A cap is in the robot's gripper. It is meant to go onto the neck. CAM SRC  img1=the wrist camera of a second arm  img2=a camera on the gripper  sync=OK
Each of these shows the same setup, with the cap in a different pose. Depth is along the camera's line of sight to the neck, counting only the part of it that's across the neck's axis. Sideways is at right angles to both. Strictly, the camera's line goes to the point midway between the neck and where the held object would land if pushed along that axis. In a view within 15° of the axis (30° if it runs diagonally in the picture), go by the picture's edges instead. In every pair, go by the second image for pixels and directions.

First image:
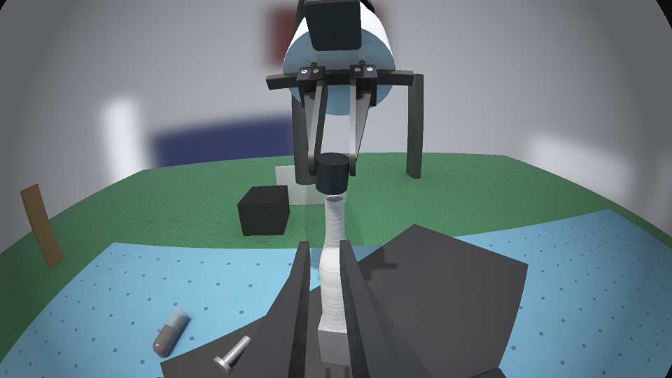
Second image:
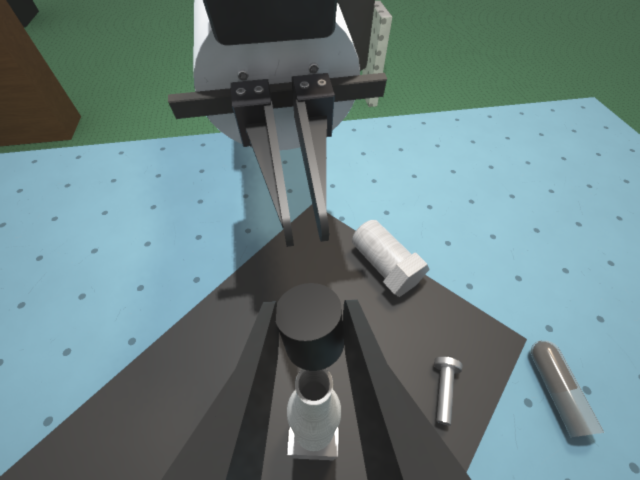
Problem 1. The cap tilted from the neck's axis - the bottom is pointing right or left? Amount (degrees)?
right, 6°
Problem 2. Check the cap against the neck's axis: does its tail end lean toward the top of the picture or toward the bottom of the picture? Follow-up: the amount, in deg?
up, 10°
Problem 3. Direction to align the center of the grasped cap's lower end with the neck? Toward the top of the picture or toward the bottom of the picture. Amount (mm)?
down, 9 mm
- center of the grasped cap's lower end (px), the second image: [314, 342]
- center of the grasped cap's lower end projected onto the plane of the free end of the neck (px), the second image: [314, 352]
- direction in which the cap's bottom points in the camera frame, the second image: [0.10, 0.72, 0.69]

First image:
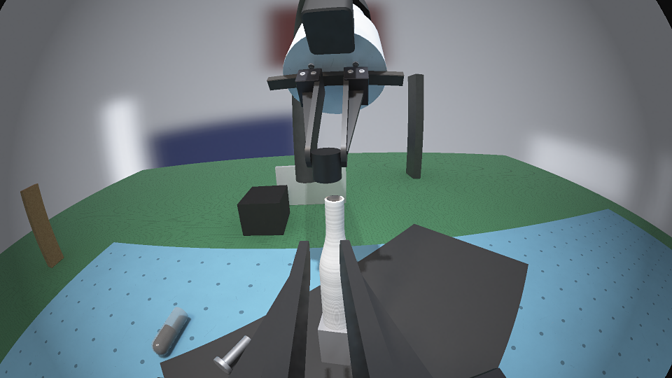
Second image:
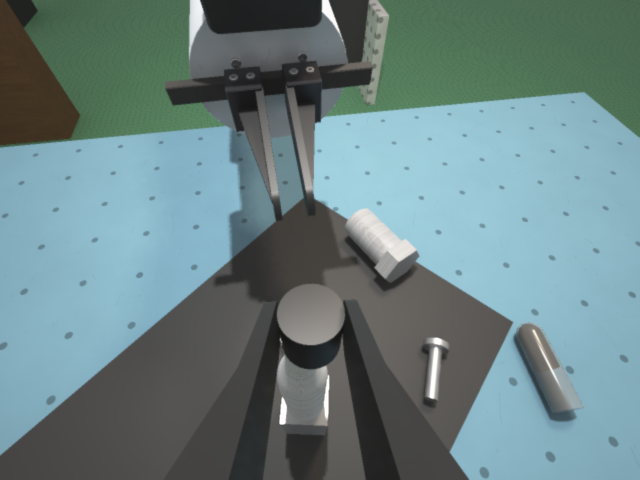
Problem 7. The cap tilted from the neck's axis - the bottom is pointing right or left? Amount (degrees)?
left, 1°
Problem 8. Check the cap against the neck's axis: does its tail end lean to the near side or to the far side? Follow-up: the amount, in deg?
far side, 5°
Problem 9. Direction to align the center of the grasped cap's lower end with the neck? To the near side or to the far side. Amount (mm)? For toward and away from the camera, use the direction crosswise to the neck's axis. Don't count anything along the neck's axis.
far side, 5 mm
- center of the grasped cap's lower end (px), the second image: [311, 340]
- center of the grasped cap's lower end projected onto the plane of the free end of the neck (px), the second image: [311, 351]
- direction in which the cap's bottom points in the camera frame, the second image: [-0.02, 0.66, 0.75]

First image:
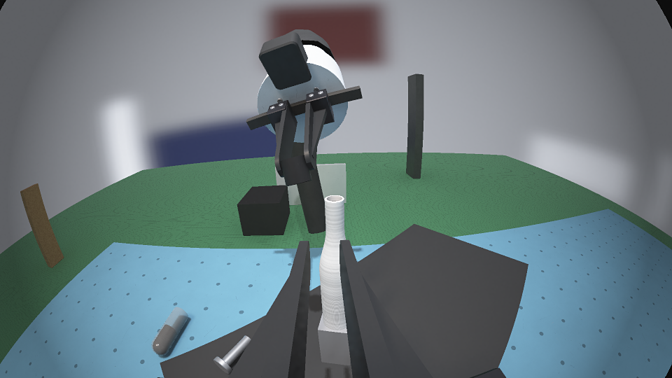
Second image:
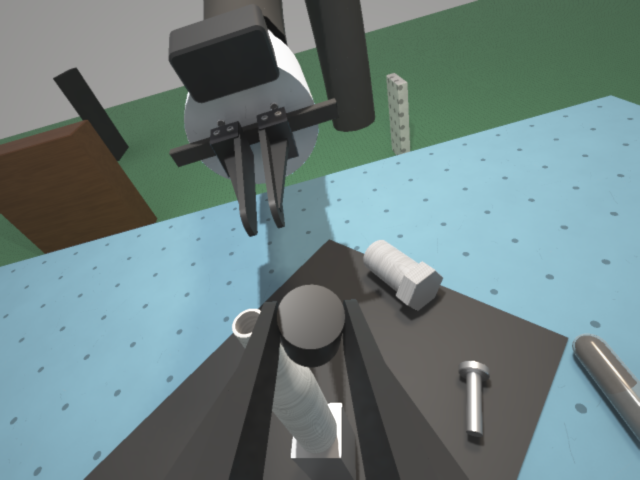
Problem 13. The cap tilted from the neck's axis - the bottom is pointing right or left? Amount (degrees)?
left, 5°
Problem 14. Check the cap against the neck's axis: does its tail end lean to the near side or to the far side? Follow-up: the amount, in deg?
near side, 17°
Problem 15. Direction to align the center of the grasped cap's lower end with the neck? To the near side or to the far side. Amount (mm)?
far side, 22 mm
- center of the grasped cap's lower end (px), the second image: [311, 337]
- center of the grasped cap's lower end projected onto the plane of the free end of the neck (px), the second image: [315, 346]
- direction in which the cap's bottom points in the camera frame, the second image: [-0.01, 0.59, 0.81]

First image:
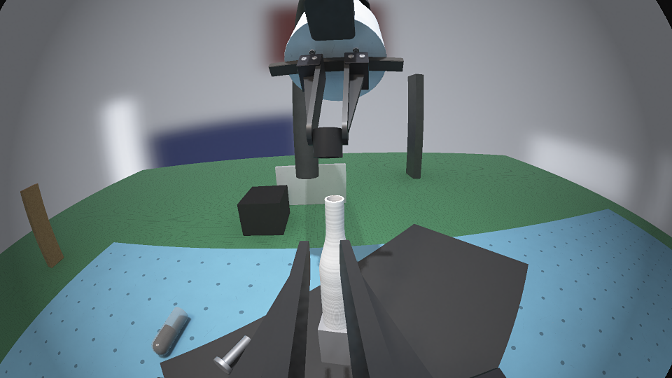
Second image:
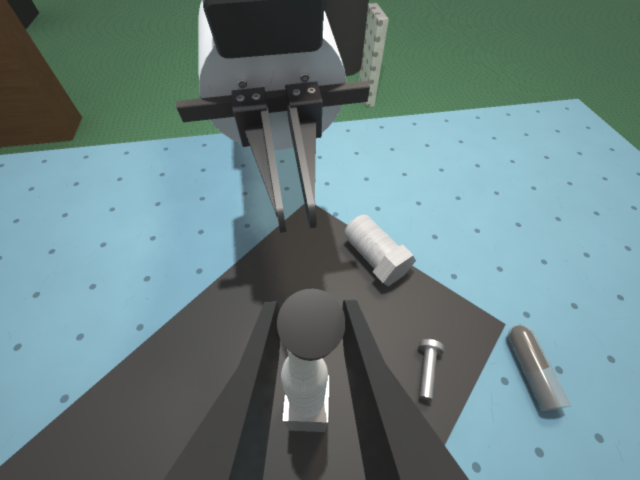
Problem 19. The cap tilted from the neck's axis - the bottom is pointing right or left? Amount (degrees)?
0°
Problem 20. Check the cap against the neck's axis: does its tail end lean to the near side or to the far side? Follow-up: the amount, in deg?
near side, 14°
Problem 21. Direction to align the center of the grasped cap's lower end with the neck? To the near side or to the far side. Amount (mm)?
far side, 5 mm
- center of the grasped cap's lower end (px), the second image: [310, 330]
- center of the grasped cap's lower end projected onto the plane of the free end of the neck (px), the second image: [311, 353]
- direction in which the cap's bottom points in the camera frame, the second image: [-0.03, 0.38, 0.93]

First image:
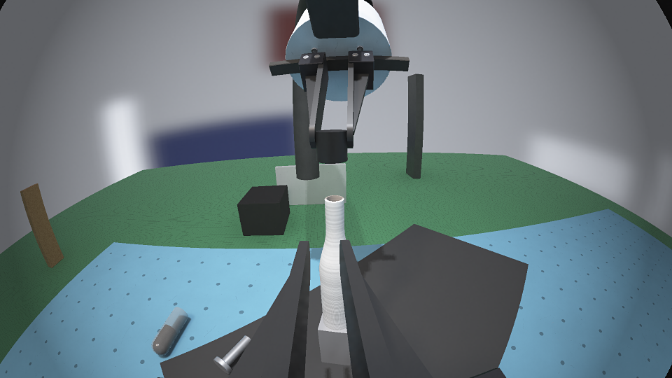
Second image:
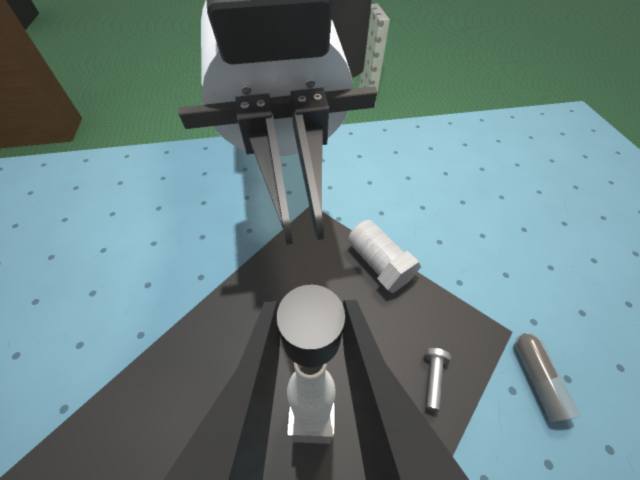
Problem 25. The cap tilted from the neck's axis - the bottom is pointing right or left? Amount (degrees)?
0°
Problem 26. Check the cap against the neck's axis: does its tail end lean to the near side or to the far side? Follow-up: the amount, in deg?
0°
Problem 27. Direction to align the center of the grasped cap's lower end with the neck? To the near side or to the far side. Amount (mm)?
0 mm
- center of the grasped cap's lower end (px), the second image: [311, 337]
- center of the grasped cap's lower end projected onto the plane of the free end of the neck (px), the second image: [311, 359]
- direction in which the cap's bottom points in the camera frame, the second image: [-0.02, 0.59, 0.81]
